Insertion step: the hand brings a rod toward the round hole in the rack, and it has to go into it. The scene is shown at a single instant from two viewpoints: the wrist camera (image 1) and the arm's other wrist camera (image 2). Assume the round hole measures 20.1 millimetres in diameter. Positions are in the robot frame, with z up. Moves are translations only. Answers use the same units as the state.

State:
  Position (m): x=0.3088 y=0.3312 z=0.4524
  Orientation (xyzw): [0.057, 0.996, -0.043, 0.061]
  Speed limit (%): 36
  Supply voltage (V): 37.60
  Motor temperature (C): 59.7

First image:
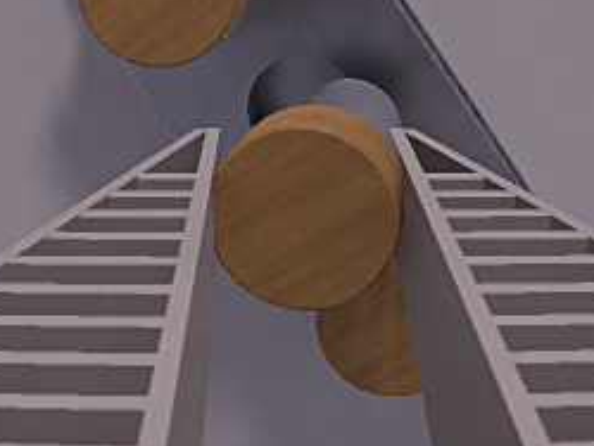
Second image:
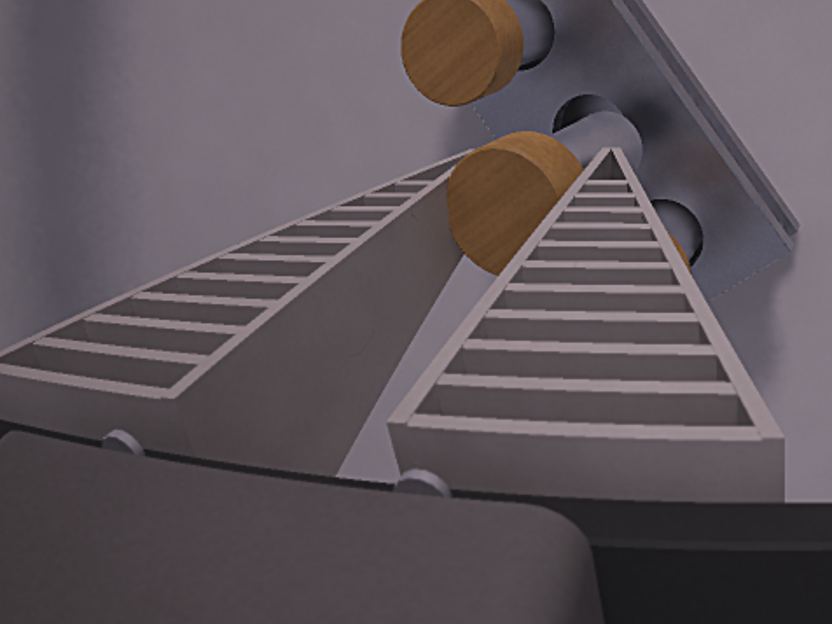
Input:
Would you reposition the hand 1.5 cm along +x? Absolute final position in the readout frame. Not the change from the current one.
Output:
x=0.3238 y=0.3312 z=0.4524
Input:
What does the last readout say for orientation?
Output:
[0.057, 0.996, -0.043, 0.061]
